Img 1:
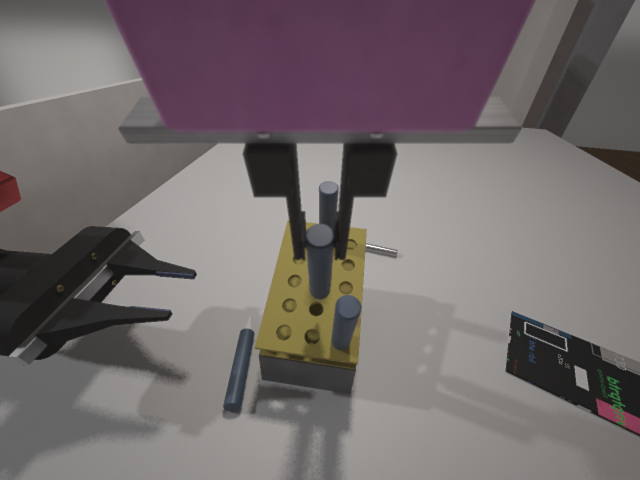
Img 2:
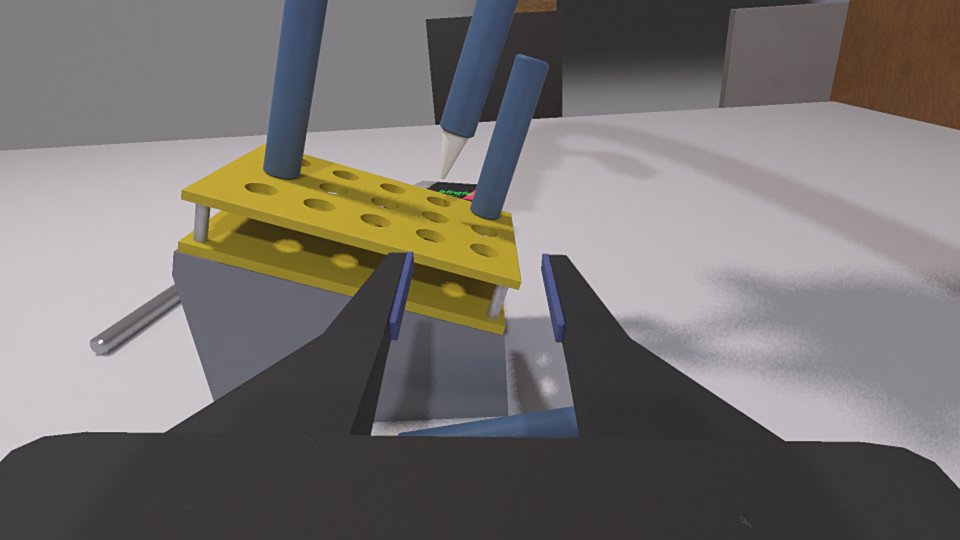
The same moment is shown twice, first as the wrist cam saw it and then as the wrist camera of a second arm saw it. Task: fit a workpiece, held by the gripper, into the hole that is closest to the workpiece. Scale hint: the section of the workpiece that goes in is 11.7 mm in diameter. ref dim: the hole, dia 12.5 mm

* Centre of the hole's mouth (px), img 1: (316, 309)
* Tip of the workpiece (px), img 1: (320, 299)
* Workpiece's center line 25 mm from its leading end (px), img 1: (320, 287)
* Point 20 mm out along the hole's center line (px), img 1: (316, 299)
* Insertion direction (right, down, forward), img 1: [0.00, 0.56, 0.83]
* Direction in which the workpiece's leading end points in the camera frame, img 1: [0.00, 0.52, 0.85]
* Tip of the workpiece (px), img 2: (442, 178)
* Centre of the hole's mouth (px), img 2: (435, 217)
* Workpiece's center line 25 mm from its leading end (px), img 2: (459, 123)
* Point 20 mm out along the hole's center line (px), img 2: (446, 175)
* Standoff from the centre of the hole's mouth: 17 mm
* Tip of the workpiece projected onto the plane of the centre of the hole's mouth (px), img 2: (432, 214)
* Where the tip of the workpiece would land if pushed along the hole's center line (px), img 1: (320, 307)

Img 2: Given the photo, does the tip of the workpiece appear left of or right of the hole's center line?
Left

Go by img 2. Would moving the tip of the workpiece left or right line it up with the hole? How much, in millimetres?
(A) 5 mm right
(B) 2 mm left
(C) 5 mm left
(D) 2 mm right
D

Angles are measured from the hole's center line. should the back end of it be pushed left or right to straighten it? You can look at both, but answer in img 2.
left

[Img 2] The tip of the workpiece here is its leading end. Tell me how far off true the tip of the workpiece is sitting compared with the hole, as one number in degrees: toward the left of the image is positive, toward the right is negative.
2°

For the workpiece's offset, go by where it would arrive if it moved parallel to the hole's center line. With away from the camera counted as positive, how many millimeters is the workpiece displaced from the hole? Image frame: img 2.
3 mm

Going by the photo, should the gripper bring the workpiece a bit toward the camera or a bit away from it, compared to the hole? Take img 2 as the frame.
A bit toward the camera, 3 mm.
